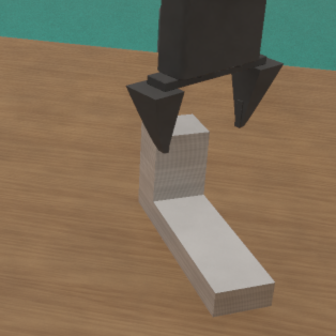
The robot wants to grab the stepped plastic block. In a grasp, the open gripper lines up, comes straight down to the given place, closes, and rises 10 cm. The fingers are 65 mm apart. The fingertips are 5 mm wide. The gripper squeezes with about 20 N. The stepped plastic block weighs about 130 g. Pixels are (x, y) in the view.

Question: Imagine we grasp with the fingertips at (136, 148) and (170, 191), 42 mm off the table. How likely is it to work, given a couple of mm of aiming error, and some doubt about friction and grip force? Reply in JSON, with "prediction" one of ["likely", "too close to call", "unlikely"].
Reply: {"prediction": "likely"}
